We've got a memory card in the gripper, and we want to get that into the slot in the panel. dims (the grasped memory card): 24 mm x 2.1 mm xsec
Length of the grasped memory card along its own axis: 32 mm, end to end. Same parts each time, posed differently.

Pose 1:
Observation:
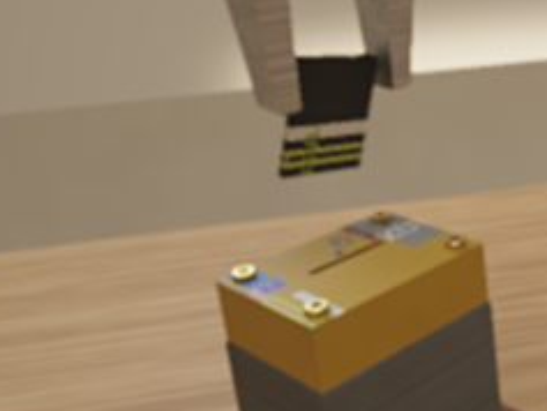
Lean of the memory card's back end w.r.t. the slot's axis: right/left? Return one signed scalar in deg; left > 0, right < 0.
-16
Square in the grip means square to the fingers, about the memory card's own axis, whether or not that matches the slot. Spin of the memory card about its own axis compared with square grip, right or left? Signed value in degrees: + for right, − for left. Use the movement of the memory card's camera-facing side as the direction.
+7
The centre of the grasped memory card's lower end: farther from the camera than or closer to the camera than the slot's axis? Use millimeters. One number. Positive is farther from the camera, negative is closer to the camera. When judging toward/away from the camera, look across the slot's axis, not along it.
-3.2
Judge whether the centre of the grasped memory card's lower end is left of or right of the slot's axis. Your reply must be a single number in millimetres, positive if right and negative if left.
-3.8
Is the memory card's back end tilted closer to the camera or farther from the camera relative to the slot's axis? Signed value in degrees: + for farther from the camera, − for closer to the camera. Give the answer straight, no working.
-6
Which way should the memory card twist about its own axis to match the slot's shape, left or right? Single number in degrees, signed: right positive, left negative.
0
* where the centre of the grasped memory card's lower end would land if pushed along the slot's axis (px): [334, 264]

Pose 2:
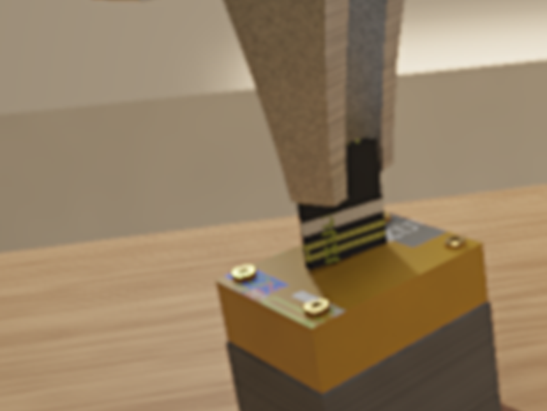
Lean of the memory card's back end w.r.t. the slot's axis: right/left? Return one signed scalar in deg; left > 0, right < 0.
-1
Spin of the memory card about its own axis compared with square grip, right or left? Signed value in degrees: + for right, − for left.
-31
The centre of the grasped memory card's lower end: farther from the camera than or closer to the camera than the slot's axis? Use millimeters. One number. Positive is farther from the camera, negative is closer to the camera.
0.0
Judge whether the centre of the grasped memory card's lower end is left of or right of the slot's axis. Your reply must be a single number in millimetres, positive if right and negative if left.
0.0
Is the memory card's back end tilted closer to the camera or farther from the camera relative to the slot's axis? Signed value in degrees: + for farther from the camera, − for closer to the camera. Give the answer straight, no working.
-2
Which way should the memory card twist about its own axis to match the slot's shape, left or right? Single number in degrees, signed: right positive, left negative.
+9
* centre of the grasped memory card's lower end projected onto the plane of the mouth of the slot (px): [347, 257]

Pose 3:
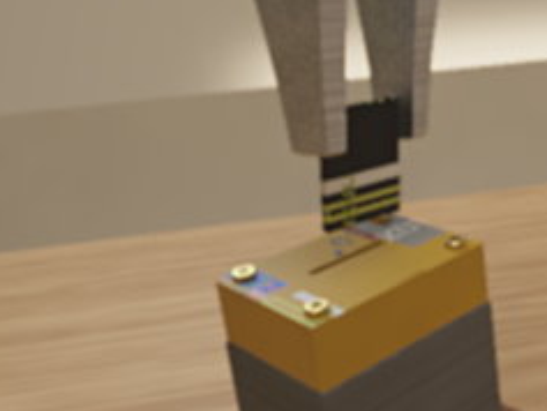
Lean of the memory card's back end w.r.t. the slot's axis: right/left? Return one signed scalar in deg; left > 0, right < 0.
-5
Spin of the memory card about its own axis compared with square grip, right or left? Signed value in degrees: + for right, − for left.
-8
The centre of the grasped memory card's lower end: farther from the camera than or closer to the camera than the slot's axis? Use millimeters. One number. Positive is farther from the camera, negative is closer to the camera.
-7.1
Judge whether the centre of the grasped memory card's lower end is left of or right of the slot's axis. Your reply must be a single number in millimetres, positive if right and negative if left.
+5.3
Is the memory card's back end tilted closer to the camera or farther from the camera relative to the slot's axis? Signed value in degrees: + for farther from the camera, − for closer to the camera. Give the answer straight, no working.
+1
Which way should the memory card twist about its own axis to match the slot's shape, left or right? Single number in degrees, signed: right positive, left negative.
-1
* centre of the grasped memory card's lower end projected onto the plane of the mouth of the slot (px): [369, 264]

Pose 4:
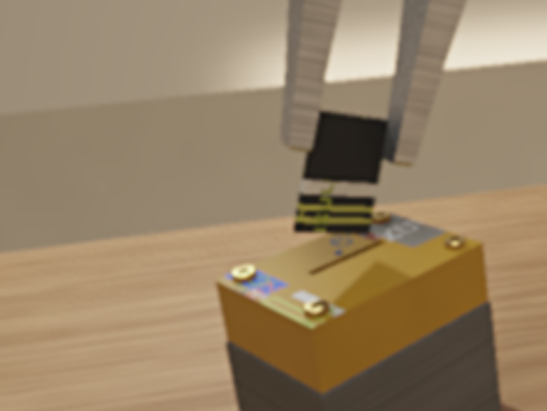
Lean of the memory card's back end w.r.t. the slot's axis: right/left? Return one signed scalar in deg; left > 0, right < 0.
-18
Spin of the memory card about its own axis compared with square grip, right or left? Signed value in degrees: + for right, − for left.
+25
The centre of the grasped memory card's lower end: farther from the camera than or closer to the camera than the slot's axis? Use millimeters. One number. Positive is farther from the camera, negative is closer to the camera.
-5.1
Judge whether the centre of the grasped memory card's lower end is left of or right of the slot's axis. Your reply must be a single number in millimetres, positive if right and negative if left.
-3.1
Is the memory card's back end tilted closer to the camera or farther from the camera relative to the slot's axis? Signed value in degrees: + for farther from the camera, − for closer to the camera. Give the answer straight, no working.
+12
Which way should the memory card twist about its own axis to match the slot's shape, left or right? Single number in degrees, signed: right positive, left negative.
-2
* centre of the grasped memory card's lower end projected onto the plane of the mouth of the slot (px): [337, 266]
